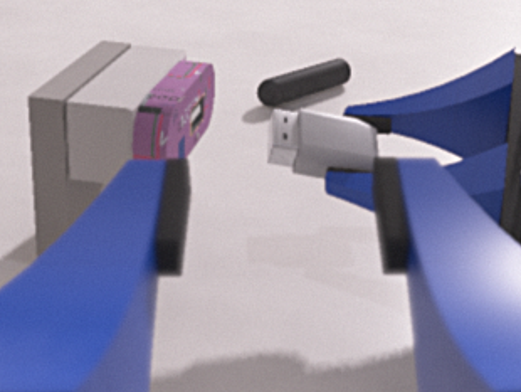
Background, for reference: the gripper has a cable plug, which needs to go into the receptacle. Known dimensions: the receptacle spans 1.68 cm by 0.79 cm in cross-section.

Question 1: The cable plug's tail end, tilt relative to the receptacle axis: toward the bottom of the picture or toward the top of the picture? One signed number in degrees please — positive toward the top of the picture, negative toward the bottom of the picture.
-4

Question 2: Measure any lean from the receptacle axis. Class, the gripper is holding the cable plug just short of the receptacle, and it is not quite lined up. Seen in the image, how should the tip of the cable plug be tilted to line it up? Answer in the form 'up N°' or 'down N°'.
down 4°

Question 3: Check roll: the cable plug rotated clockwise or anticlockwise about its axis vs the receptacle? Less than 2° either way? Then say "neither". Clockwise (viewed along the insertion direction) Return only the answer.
Anticlockwise

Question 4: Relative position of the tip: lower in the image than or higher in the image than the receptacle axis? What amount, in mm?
3.6 mm lower

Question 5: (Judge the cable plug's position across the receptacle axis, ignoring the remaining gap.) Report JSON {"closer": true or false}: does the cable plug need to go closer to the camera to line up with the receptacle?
{"closer": false}

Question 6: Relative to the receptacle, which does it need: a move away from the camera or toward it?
away

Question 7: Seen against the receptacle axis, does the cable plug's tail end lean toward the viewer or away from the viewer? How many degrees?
16° away
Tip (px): (270, 135)
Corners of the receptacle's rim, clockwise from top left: (204, 93), (203, 118), (190, 136), (190, 111)
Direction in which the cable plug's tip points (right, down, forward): [-0.98, -0.17, -0.14]
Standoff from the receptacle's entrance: 23.8 mm
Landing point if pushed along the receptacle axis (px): (188, 126)
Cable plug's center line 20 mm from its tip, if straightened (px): (340, 143)
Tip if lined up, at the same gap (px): (276, 123)
